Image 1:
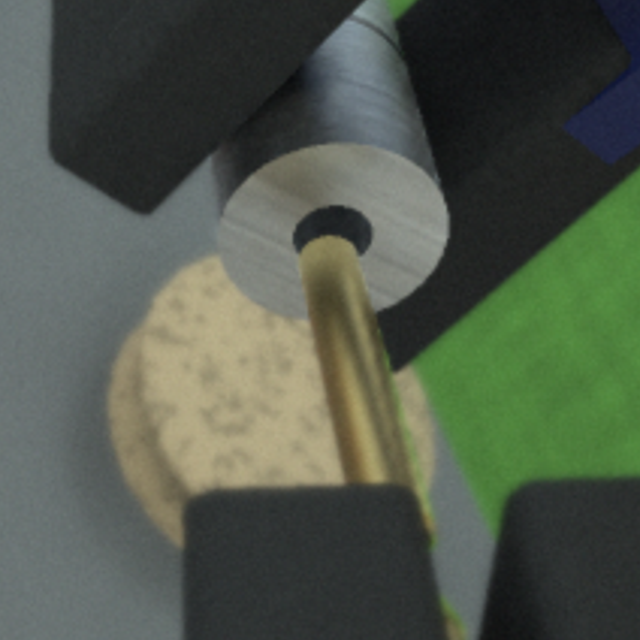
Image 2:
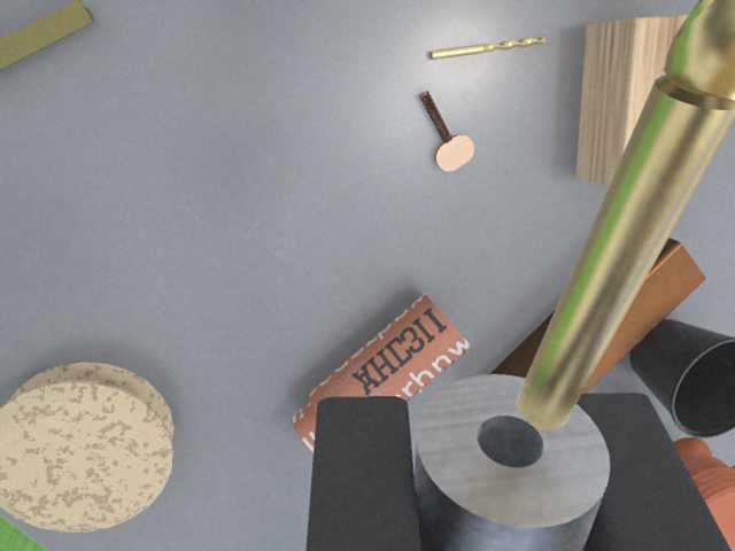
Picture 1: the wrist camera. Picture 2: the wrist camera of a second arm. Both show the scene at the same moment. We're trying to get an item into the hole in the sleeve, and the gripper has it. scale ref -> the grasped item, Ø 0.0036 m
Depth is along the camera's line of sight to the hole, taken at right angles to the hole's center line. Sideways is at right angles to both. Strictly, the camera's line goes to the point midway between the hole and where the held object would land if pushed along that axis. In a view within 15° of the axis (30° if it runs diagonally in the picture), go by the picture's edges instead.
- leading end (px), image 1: (327, 259)
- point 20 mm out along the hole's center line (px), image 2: (555, 205)
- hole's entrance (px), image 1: (332, 236)
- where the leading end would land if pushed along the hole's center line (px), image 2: (532, 445)
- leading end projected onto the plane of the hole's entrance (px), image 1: (320, 219)
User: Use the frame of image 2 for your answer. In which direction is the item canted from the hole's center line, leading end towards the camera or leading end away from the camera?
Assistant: away
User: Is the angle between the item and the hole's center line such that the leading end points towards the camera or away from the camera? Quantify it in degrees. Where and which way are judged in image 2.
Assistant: away, 5°
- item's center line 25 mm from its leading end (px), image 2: (711, 64)
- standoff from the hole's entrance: 4 mm
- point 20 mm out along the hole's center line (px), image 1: (378, 489)
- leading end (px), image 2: (540, 411)
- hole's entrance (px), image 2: (510, 440)
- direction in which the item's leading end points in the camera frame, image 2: [-0.08, 0.75, 0.66]
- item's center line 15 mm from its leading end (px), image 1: (366, 416)
